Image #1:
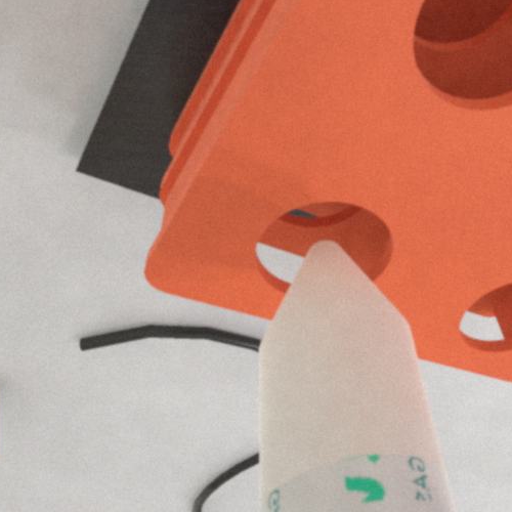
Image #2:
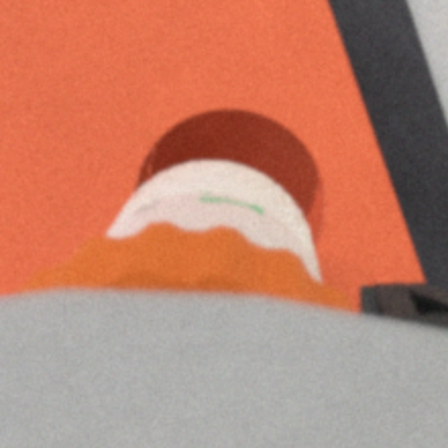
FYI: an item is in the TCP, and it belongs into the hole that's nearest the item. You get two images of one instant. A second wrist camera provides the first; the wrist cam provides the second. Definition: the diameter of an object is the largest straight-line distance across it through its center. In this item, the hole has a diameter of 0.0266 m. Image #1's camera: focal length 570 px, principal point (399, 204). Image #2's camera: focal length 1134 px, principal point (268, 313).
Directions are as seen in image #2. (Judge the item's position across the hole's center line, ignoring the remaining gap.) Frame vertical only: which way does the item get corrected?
Toward the top
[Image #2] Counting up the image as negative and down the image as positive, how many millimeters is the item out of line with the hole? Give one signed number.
+3 mm
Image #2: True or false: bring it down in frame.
False
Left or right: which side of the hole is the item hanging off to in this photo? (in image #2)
left
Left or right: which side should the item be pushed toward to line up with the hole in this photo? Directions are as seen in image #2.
right
